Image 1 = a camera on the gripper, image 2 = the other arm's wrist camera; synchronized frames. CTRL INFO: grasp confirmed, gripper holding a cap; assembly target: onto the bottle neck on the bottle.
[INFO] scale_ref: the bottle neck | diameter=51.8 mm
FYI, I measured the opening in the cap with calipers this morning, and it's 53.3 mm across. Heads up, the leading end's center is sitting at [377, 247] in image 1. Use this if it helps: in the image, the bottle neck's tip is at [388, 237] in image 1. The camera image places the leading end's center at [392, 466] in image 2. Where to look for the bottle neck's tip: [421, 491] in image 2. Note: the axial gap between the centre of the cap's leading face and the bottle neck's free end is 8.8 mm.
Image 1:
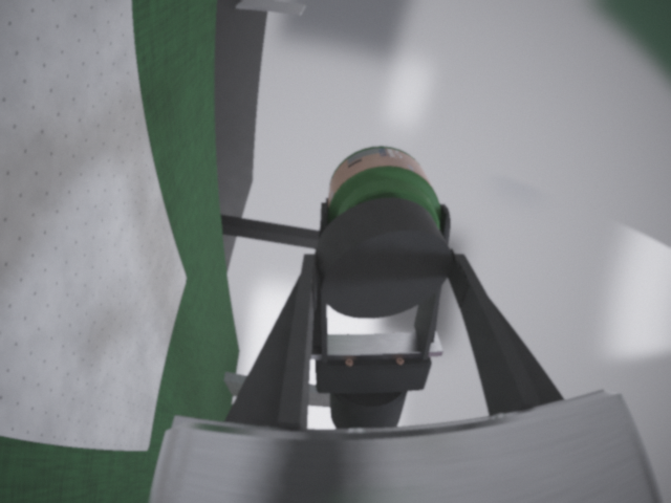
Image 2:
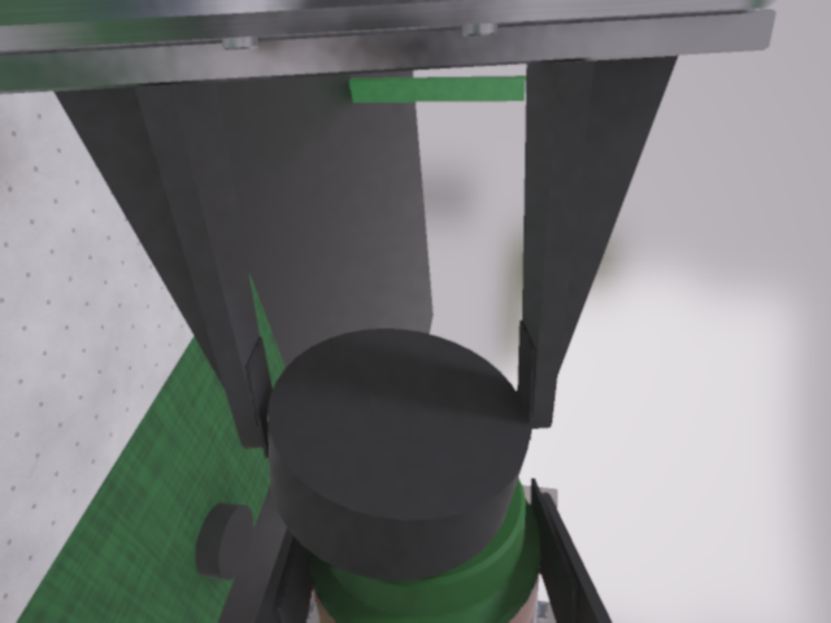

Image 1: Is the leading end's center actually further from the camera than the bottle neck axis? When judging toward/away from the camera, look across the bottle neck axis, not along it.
No

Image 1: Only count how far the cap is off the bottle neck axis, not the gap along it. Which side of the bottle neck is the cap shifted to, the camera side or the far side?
The camera side, 2 mm.

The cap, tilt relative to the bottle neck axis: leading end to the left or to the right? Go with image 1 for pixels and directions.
Left

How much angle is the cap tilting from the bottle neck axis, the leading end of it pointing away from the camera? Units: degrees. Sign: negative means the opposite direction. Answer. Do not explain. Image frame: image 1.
-9.5

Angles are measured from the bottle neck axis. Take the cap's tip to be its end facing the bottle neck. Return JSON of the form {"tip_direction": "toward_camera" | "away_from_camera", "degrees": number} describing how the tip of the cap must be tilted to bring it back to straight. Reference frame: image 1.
{"tip_direction": "away_from_camera", "degrees": 9.5}

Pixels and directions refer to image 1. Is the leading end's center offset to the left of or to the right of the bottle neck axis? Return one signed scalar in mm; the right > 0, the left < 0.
-6

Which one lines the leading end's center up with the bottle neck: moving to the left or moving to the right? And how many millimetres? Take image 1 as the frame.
Right, 6 mm

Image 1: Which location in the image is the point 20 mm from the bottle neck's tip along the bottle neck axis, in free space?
[394, 263]

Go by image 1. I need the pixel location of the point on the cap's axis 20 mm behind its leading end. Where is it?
[389, 280]

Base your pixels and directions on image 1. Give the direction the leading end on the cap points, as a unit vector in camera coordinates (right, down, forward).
[-0.17, -0.71, 0.69]

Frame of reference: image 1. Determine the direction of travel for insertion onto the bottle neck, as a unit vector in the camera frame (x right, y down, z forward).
[0.00, -0.62, 0.78]

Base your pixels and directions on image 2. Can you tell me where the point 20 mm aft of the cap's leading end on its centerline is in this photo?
[401, 406]

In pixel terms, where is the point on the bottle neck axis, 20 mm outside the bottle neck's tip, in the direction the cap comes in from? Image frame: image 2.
[417, 428]

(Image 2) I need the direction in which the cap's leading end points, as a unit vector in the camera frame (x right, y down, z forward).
[-0.13, 0.82, 0.56]

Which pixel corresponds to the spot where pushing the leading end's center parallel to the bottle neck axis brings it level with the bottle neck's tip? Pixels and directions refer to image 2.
[395, 492]

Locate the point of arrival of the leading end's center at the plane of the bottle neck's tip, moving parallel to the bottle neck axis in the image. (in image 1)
[375, 236]
